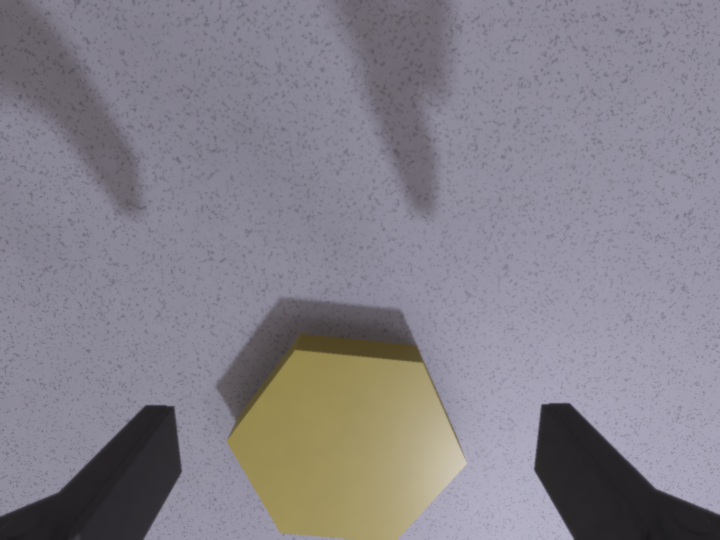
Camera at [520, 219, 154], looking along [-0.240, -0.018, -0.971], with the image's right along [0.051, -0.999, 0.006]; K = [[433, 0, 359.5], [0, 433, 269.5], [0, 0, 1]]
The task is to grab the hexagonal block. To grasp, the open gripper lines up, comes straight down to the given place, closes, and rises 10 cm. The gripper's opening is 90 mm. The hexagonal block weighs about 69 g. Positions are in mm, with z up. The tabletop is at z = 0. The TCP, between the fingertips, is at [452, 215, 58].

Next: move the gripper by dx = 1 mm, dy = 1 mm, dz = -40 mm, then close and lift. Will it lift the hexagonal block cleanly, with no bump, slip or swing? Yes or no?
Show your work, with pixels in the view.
Open fingertips: [222, 363] and [485, 362]
Their height above the table: 17 mm
Way in: clear.
Between the pads: nothing. They close 3 mm short of it.
Answer: No
